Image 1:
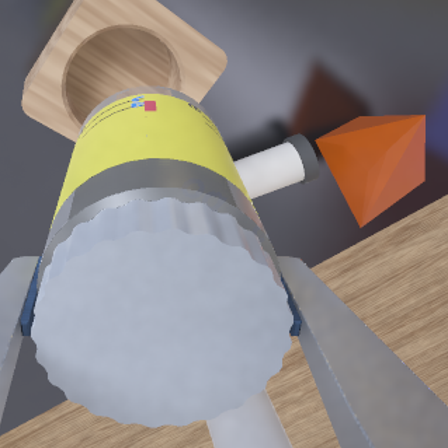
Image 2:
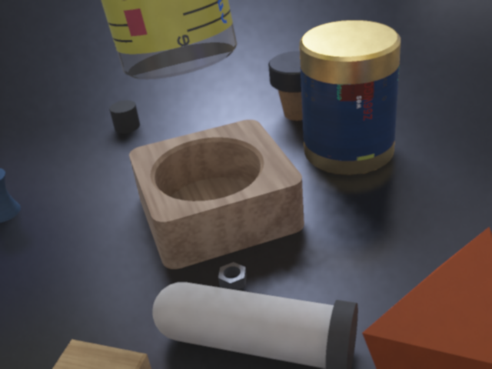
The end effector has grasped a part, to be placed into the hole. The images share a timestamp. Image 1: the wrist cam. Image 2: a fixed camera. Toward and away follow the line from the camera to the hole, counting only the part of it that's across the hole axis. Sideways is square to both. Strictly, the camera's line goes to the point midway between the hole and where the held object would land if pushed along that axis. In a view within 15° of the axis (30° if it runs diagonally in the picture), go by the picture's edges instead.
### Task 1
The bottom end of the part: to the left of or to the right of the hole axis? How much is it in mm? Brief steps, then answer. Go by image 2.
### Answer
Leading end at [181, 59], hole at [207, 166]
Gap along the axis ≈ 66.2 mm
Pushed straight in, it lands at [199, 172]
Its miss has a component of 7.9 px to the left
Scale that way ≈ 1.81 px/mm
Offset = 7.9 / 1.81 = 4.4 mm
Final answer: 4.4 mm left
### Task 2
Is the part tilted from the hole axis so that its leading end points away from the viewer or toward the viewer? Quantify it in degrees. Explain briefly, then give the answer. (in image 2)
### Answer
If it were straight, the part would be seen about 68° from end-on
It's seen about 76° from end-on
Its back end leans 76 - 68 = 8° away from the viewer, so its leading end points toward the viewer
Final answer: 8° toward
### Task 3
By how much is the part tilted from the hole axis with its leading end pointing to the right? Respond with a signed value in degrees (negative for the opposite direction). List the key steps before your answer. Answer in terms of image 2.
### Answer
Leading end at [181, 59]
20 mm back along its center line: [170, 18]
If it were straight, that would be at [174, 19]
The difference has a component of 3.7 px to the left
At about 2.14 px/mm, that's 3.7 / 2.14 = 1.7 mm
Its back end leans asin(1.7 / 20) = 5° that way, so its leading end points to the right
Final answer: 5
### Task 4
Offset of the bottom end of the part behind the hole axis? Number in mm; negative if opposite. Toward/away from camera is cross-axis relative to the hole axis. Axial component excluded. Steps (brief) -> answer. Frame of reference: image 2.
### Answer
Image 2: leading end at [181, 59], hole at [207, 166]
Image 1: leading end at [148, 155], hole at [124, 88]
Let g be the gap along the axis, d the offset away from image 2's camera, and s the offset to the right in image 2
s ≈ -4.4 mm
In image 2 it looks 53.3 mm out along the axis: 0.84 g + 0.54 d = 53.3
In image 1 it looks 27.3 mm out along the axis: 0.33 g - 0.89 d - 0.32 s = 27.3
Solving: g = 66.3 mm, d = -4.5 mm
Final answer: -4.5
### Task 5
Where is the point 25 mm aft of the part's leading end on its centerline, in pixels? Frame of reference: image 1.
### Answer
[150, 183]
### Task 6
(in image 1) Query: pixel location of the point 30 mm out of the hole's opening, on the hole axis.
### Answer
[134, 108]
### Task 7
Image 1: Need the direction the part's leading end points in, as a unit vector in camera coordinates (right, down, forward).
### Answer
[0.00, -0.42, 0.91]
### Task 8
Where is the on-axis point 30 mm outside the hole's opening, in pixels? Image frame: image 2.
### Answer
[199, 119]
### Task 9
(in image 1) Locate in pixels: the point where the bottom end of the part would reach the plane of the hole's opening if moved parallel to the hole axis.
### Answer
[124, 99]
